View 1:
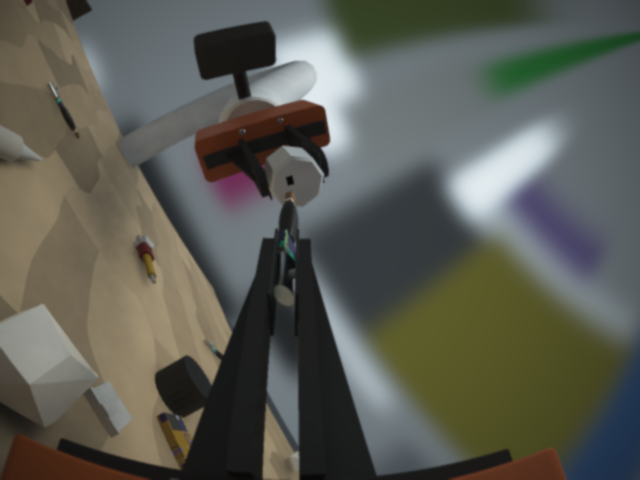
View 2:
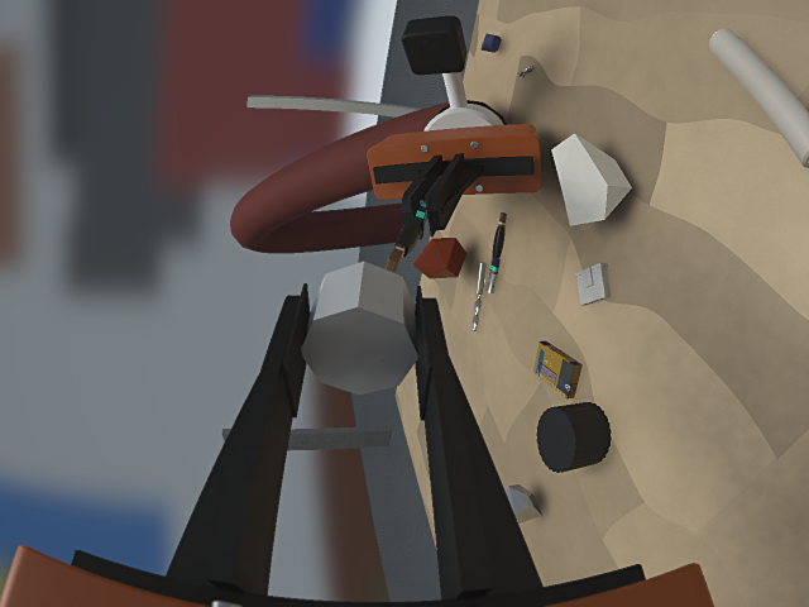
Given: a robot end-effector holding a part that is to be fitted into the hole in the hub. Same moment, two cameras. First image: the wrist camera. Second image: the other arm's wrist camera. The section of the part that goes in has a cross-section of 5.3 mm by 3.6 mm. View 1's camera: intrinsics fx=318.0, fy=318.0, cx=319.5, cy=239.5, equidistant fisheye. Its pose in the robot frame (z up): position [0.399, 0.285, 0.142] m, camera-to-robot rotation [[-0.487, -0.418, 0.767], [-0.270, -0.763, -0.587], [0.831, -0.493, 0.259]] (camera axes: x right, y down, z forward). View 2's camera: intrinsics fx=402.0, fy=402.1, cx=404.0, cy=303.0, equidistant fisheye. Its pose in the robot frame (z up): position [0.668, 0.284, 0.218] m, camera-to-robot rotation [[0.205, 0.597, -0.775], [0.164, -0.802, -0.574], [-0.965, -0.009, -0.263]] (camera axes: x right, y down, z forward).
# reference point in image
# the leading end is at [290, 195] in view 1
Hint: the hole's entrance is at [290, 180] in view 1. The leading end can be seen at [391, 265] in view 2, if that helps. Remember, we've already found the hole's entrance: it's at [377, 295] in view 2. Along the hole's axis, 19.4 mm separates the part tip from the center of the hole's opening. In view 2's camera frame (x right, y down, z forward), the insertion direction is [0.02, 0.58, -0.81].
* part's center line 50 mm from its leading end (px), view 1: [286, 252]
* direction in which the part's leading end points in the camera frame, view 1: [-0.04, -0.58, 0.82]
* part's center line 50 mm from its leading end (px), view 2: [422, 216]
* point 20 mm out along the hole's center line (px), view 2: [379, 264]
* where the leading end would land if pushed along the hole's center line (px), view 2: [390, 295]
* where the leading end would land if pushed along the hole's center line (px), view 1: [282, 182]
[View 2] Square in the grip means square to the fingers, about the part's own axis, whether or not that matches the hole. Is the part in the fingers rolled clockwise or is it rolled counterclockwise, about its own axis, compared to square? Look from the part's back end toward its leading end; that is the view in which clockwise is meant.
counterclockwise
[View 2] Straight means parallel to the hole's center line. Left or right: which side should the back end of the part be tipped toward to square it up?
Left
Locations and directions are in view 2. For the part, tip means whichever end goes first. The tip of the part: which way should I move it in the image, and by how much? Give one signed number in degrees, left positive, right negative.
-16°
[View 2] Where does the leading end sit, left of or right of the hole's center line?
right
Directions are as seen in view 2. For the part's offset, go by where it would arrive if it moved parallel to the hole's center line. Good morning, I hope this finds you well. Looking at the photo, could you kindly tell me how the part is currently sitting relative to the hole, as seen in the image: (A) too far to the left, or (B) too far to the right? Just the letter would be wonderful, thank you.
B
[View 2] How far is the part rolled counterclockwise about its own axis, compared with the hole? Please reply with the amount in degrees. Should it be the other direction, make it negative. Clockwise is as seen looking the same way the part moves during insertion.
10
